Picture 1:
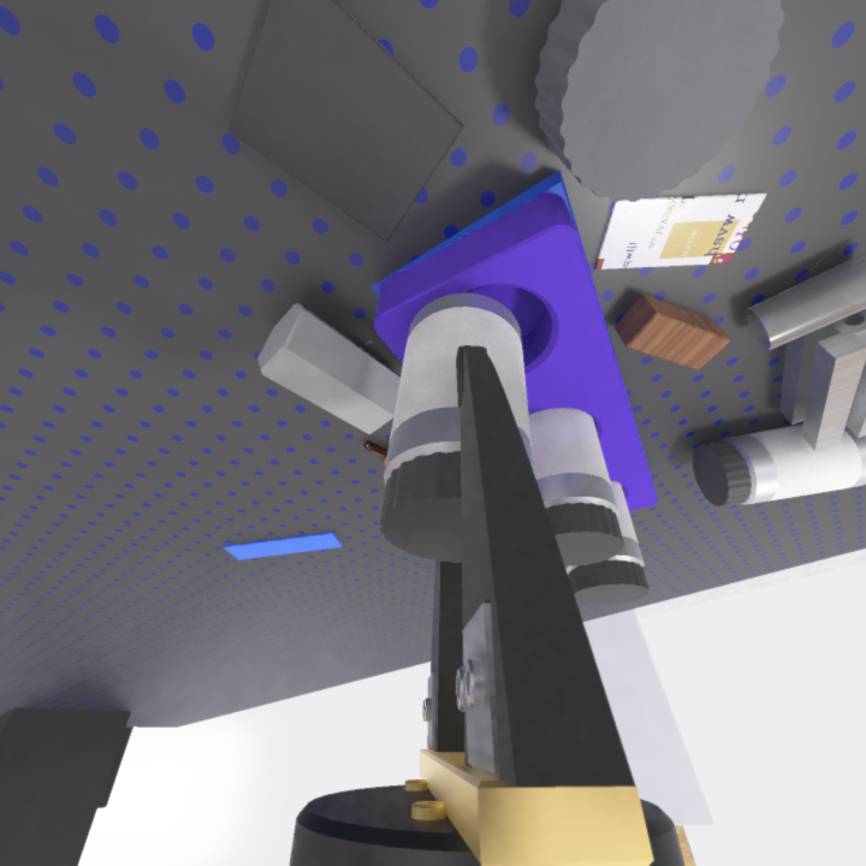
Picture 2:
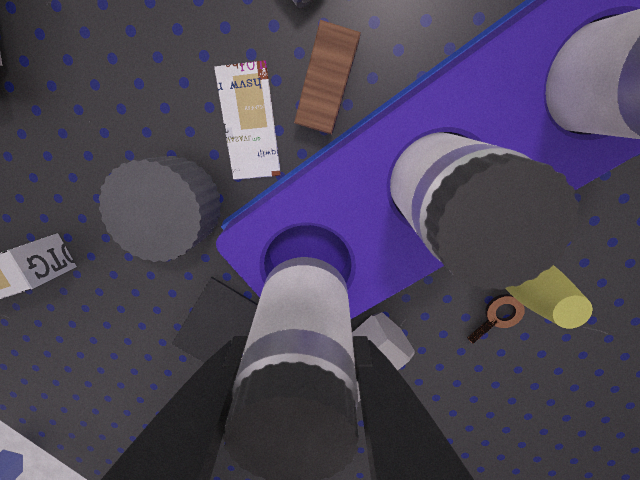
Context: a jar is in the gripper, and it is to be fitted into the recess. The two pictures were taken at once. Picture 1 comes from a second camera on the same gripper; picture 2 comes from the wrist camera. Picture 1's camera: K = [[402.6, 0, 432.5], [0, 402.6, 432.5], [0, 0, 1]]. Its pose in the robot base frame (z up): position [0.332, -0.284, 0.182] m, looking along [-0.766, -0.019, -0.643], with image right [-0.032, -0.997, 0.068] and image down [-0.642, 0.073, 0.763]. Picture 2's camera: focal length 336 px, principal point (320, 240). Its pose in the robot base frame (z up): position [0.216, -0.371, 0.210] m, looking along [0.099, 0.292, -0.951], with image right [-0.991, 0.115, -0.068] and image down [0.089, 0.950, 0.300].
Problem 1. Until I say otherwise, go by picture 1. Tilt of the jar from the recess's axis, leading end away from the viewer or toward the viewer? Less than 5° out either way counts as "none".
none

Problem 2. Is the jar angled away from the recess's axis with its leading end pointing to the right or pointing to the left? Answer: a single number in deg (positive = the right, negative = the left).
2.6

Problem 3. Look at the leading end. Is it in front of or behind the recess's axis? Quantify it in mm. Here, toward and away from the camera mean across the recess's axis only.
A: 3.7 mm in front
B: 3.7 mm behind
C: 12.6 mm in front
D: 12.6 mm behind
A

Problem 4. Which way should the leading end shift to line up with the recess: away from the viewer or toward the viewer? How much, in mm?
3.7 mm away
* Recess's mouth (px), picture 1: (494, 339)
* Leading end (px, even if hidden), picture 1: (464, 339)
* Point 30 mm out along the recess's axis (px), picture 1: (500, 399)
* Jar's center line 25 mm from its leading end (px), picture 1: (462, 388)
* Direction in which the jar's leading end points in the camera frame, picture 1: [0.07, -0.79, 0.61]
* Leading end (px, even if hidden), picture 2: (305, 291)
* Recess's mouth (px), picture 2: (307, 268)
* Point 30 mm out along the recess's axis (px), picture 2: (304, 302)
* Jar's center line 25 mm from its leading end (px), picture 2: (302, 325)
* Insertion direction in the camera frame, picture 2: [0.01, -0.38, 0.92]
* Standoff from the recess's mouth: 2.5 mm
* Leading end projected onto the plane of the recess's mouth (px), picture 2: (305, 289)
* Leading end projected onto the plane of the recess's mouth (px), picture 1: (463, 334)

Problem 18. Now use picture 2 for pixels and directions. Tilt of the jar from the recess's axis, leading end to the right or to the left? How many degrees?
0.4° right

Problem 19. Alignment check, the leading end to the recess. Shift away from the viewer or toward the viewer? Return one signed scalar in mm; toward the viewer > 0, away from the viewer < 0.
11.7

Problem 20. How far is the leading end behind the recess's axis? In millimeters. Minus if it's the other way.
11.7
